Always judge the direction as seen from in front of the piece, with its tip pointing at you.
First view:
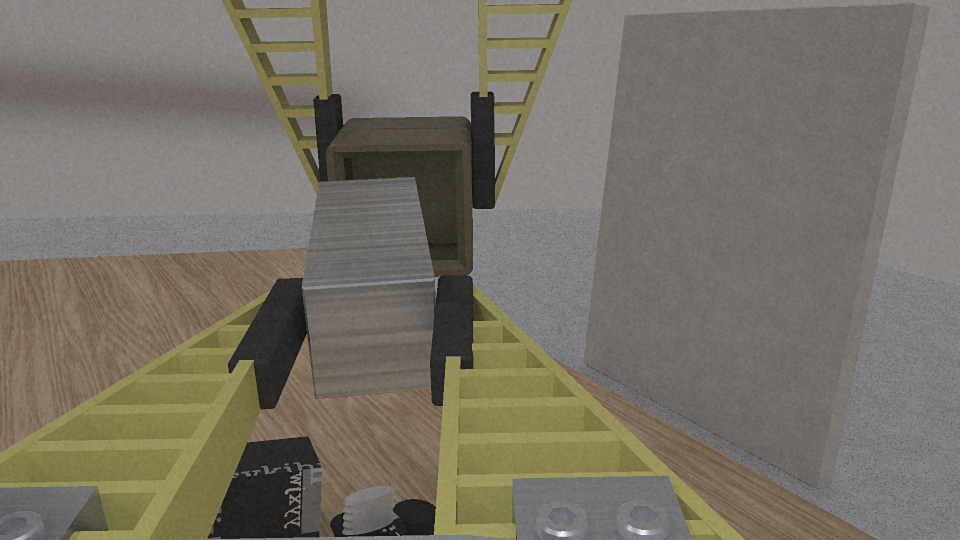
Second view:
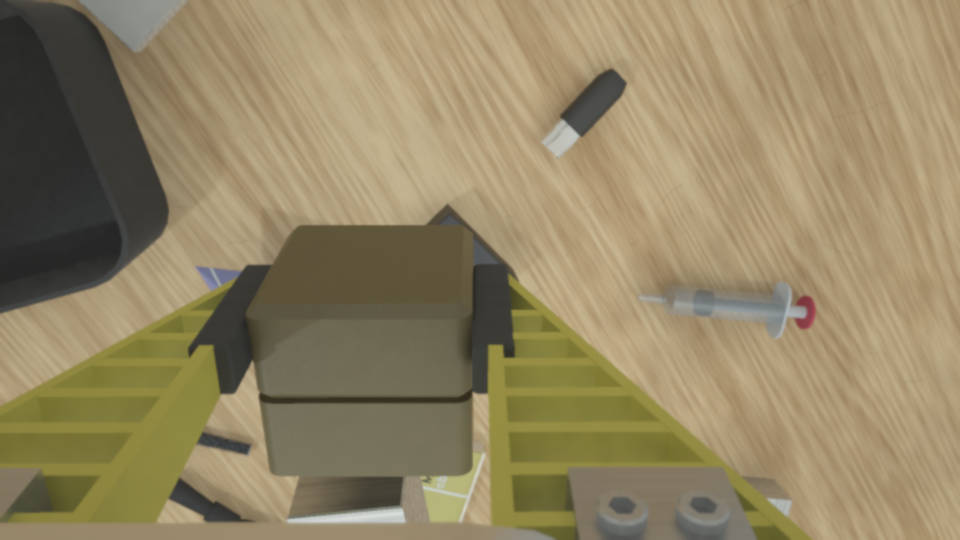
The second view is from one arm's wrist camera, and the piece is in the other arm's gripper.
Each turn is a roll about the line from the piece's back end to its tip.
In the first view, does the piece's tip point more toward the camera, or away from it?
away
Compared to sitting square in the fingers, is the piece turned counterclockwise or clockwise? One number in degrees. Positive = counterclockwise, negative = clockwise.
0
